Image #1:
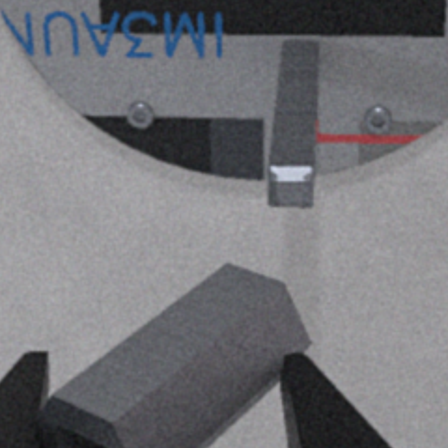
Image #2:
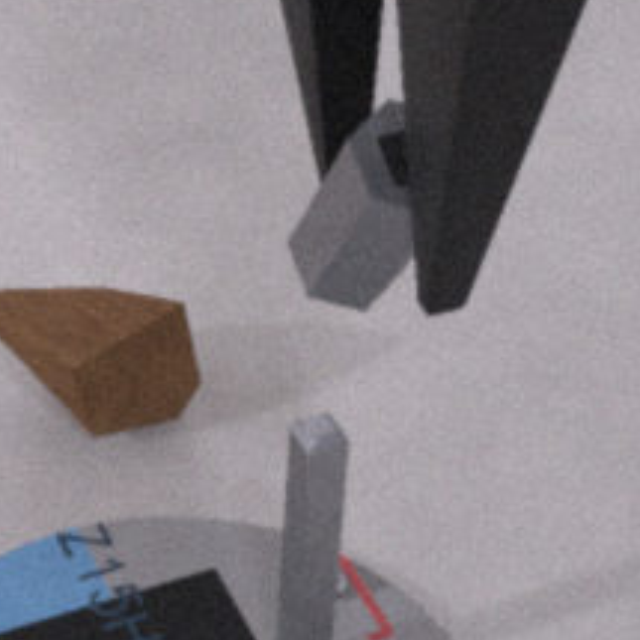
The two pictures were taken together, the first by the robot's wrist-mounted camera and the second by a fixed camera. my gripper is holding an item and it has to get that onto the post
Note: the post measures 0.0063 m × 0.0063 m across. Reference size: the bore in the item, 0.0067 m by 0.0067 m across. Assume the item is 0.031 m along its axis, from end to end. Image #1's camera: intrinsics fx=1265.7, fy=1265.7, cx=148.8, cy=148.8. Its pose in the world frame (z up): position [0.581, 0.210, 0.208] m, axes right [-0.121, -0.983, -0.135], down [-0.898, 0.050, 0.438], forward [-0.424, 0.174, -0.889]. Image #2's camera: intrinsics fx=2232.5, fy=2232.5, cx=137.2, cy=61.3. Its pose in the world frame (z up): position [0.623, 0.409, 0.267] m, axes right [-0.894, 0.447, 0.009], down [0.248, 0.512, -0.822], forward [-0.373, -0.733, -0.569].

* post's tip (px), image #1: [290, 192]
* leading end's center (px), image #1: [255, 320]
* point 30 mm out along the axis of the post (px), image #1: [280, 312]
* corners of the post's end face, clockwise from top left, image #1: [271, 175], [309, 175], [308, 209], [271, 208]
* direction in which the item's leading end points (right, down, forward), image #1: [0.60, -0.35, 0.72]
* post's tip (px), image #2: [320, 426]
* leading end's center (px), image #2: [343, 258]
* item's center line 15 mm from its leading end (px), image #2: [374, 211]
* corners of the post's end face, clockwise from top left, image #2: [295, 418], [328, 409], [345, 433], [311, 443]
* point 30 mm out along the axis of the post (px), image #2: [333, 257]
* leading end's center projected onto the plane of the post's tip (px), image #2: [329, 439]
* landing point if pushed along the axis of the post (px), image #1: [269, 191]
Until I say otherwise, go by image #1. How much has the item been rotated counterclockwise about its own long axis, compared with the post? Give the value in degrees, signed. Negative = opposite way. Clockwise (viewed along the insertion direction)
-1
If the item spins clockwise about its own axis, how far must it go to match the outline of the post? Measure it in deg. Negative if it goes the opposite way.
-1
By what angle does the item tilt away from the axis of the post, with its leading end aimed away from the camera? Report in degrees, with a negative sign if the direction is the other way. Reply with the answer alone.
-1
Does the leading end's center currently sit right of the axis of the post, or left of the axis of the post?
left
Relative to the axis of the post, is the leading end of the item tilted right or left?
right
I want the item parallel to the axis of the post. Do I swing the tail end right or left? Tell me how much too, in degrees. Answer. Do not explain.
29° right
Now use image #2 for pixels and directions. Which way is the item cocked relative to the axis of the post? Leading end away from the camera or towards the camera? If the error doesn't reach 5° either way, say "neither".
away
